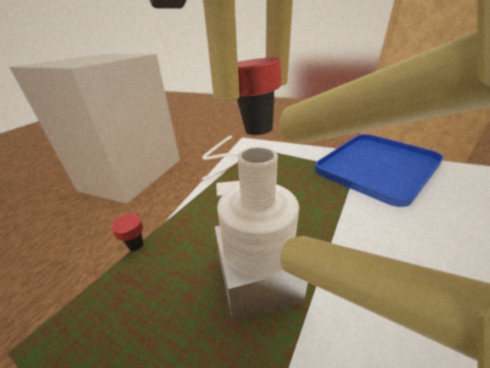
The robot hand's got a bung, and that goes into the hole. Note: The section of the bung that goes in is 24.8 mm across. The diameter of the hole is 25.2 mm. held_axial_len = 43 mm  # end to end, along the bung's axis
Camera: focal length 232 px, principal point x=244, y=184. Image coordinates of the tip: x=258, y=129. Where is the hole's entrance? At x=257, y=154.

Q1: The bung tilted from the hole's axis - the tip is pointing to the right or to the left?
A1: right

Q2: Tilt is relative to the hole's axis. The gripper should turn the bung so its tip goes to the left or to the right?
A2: So the tip goes to the left.

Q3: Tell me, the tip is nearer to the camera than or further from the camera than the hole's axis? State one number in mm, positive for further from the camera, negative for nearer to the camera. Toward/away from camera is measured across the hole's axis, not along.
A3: -0.8
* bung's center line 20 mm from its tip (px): x=256, y=101
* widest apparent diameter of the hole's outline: 33 px
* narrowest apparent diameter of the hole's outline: 15 px
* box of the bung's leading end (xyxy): [245, 124, 272, 135]
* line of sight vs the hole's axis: 63°
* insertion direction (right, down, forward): [0.03, 0.83, 0.56]
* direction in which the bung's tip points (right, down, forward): [0.13, 0.82, 0.55]
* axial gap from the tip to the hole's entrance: 20.4 mm
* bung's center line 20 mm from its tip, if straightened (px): x=258, y=100
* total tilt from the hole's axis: 6°
